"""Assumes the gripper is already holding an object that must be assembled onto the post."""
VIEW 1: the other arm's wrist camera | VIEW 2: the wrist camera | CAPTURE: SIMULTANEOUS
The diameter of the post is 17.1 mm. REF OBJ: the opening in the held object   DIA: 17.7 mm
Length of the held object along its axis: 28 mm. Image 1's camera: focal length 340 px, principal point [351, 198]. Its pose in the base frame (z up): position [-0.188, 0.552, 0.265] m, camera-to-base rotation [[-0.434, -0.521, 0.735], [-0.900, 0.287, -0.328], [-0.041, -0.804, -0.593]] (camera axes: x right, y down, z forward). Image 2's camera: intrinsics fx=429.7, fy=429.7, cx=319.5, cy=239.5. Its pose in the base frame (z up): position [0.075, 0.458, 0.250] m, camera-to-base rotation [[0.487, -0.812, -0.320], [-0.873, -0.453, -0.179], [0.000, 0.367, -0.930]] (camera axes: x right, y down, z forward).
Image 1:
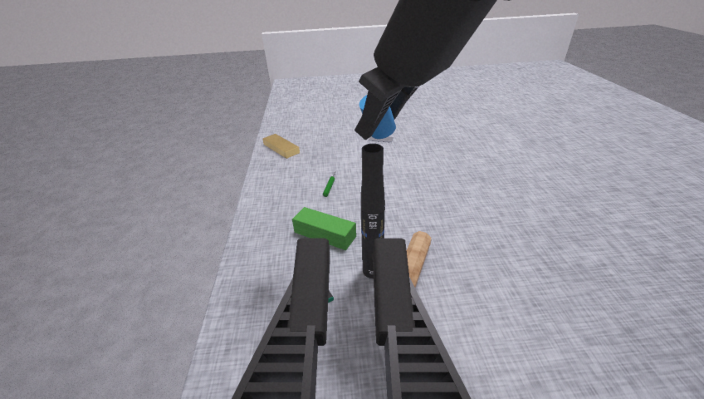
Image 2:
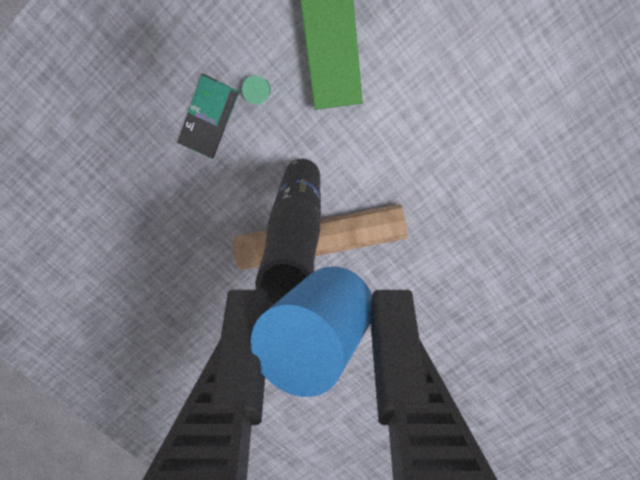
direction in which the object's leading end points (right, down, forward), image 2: [0.34, -0.23, 0.91]
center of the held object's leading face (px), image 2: [336, 303]
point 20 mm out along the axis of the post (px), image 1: [372, 124]
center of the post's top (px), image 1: [372, 148]
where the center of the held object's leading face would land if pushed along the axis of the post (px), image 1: [382, 140]
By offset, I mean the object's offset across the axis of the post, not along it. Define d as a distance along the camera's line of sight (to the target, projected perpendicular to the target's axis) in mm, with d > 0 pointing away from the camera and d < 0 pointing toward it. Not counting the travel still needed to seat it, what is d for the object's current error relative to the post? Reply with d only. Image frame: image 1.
12.5
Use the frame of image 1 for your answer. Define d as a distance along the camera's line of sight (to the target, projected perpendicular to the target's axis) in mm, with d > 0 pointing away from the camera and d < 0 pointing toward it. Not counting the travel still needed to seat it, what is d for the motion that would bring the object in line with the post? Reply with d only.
-12.5
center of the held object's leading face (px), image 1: [383, 130]
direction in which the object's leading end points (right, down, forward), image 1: [0.33, 0.62, 0.71]
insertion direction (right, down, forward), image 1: [0.04, 0.80, 0.59]
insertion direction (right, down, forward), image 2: [0.00, -0.37, 0.93]
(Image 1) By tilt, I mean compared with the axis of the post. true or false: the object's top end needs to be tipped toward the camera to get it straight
false
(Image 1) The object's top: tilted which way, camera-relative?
Toward the camera.
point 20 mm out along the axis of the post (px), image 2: [278, 323]
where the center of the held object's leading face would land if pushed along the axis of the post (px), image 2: [335, 287]
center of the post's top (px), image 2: [284, 285]
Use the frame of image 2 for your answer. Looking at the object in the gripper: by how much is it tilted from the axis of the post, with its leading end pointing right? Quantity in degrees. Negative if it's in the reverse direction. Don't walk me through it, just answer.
20
